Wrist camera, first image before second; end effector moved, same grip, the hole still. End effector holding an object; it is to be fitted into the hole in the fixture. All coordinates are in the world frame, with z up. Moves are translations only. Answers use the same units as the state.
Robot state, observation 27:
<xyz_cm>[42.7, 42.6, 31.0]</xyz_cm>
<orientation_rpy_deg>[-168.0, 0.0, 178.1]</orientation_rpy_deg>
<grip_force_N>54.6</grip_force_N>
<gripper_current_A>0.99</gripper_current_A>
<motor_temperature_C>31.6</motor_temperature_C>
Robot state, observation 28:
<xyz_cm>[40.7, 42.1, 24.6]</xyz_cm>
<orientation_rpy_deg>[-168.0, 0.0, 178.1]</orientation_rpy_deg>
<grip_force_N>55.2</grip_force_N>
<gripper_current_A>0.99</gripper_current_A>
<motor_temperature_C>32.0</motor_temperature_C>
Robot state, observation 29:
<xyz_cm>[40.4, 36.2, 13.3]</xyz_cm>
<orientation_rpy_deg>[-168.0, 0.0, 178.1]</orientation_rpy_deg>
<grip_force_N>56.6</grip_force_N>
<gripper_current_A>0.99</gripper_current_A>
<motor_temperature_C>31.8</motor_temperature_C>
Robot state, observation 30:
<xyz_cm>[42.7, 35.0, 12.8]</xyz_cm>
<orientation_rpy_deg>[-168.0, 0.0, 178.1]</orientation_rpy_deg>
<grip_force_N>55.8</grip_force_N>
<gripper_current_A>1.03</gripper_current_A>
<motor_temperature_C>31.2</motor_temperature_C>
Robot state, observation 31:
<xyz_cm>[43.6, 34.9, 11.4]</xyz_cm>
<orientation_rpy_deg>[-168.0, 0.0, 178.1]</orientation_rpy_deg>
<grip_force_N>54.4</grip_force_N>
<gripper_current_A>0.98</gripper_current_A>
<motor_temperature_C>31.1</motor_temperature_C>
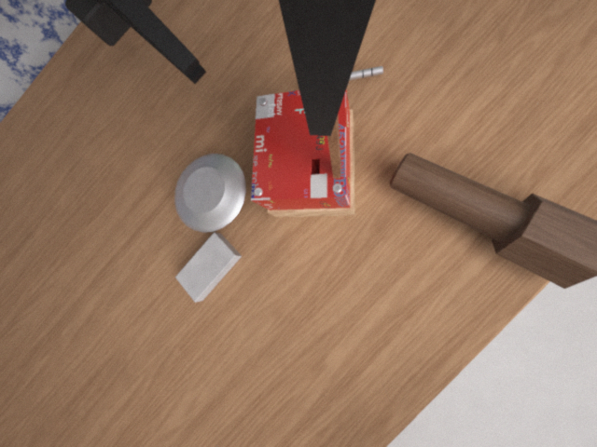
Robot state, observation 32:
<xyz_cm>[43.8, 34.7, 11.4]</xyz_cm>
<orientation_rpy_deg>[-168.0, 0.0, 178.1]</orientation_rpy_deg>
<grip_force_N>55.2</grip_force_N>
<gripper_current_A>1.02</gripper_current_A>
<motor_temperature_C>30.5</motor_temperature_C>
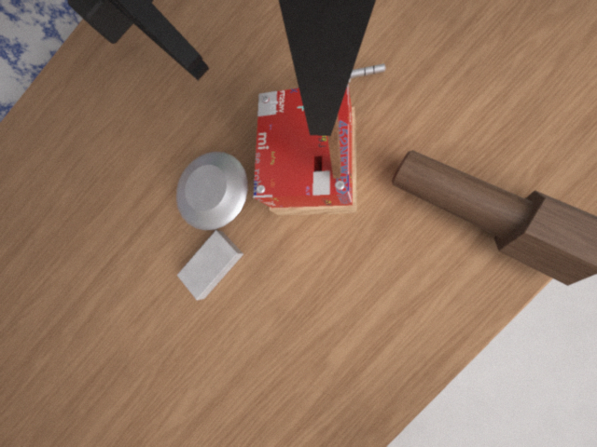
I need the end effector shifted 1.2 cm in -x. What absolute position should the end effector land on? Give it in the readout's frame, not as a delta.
[42.6, 34.7, 11.4]

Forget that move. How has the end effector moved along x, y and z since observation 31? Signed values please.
[0.2, -0.2, 0.0]
